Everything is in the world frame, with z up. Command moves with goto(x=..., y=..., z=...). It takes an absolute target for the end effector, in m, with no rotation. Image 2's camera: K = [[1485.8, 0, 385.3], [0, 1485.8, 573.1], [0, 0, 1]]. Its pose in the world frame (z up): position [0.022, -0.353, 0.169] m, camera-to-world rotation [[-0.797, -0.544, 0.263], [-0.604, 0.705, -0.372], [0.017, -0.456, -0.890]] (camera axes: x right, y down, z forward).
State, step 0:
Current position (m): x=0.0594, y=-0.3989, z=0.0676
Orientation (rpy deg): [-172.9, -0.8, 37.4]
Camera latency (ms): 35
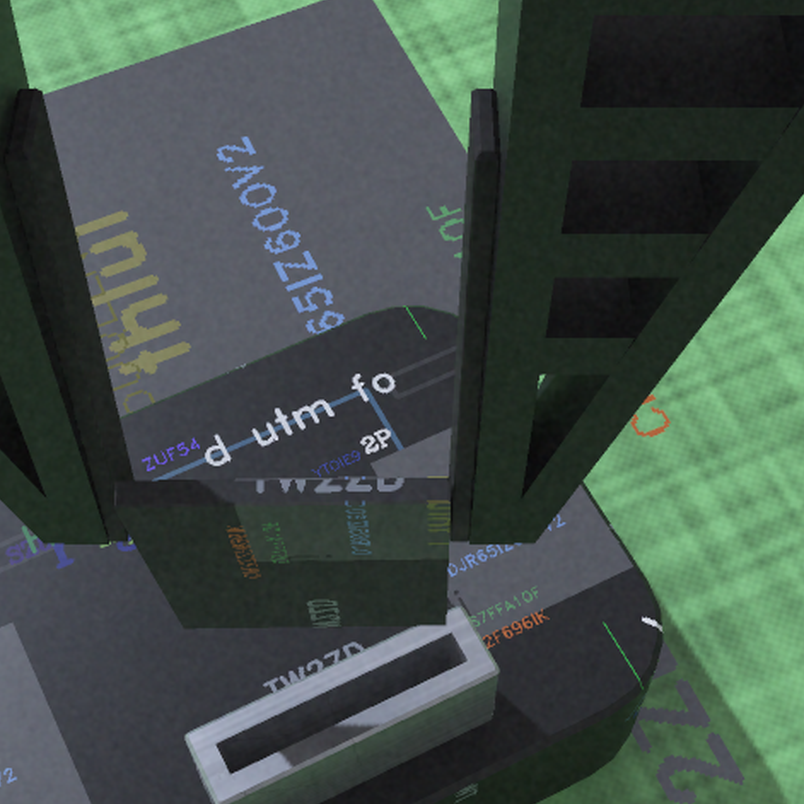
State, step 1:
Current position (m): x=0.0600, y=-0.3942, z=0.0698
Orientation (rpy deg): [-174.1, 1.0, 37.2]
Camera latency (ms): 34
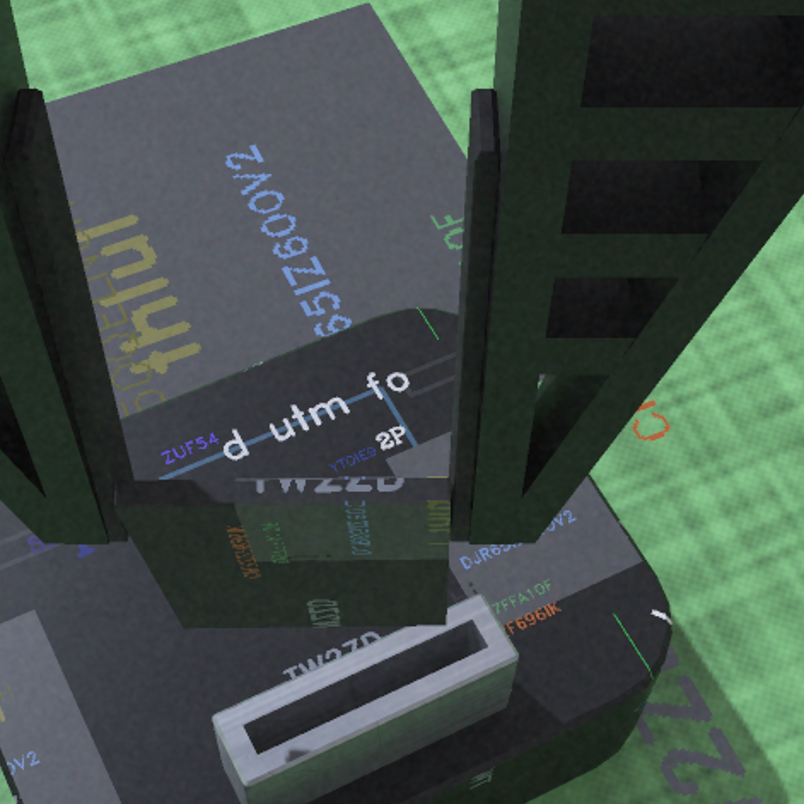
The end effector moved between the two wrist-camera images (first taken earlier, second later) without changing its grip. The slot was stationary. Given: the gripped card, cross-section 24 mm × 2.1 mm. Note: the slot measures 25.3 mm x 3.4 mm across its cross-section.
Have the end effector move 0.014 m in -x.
goto(x=0.0460, y=-0.3942, z=0.0698)
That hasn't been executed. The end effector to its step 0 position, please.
goto(x=0.0594, y=-0.3989, z=0.0676)
